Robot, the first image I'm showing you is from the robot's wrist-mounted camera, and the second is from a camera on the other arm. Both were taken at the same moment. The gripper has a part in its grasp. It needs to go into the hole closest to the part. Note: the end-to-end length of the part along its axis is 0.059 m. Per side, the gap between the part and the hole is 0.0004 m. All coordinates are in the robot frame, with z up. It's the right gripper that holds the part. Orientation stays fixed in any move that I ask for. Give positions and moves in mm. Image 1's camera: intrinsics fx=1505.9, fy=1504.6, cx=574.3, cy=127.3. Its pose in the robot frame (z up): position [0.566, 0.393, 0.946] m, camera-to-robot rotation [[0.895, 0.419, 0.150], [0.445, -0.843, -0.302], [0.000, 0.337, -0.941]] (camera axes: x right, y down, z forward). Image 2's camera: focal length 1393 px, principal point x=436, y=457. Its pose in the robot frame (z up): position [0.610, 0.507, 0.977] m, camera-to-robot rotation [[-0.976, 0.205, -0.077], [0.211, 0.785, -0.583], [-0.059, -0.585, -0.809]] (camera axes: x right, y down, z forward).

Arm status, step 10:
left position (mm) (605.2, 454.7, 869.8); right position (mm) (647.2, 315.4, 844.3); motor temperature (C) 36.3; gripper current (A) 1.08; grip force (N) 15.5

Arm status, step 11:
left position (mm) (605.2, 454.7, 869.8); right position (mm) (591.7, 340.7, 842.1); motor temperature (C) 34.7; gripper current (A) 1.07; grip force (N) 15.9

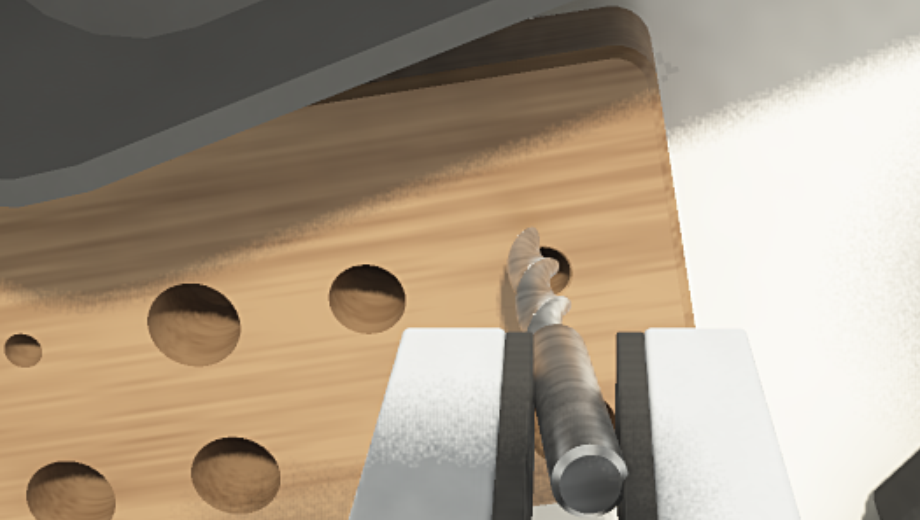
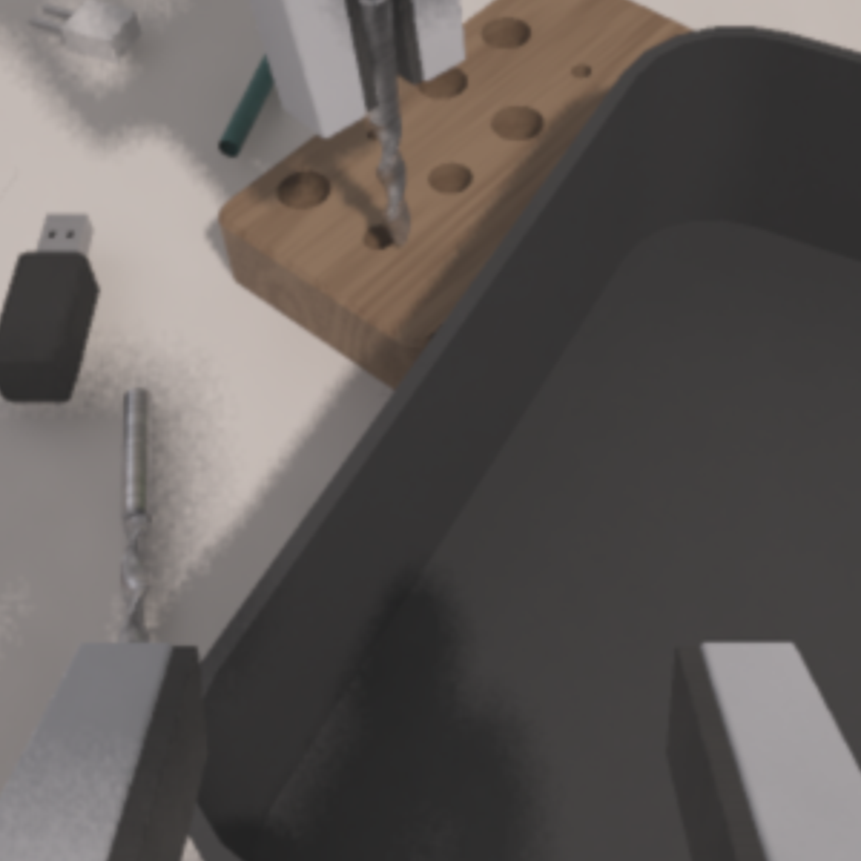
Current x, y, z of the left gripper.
(605.2, 454.7, 869.8)
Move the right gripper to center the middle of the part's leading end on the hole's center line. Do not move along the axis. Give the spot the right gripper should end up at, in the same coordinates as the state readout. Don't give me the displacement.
(594.7, 338.0, 842.1)
